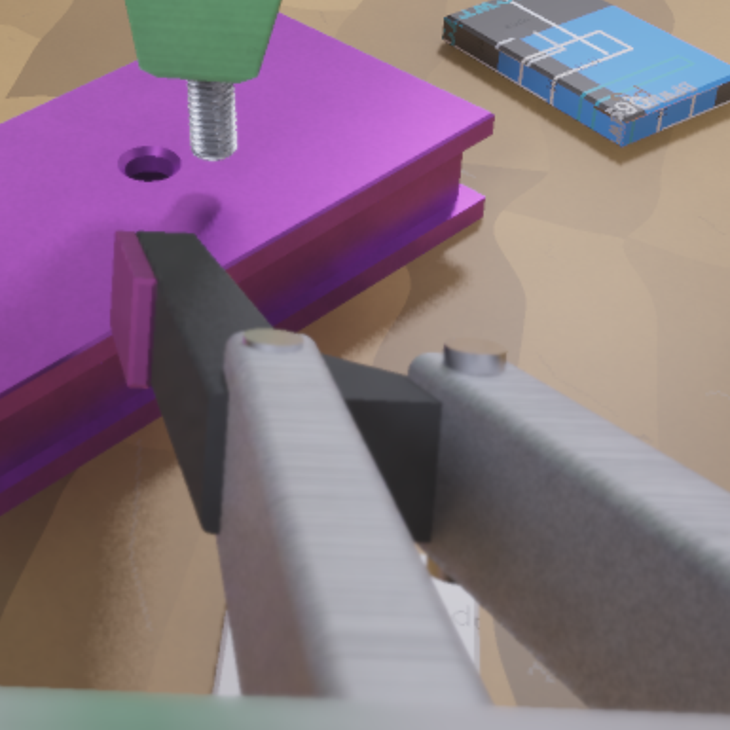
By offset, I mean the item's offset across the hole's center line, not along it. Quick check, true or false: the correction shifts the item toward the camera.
False
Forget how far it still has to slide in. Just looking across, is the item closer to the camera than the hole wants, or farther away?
closer
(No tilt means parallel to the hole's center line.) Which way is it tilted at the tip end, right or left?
right
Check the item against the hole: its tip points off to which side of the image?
Right
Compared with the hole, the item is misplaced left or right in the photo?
Right
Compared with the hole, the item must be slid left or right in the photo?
Left
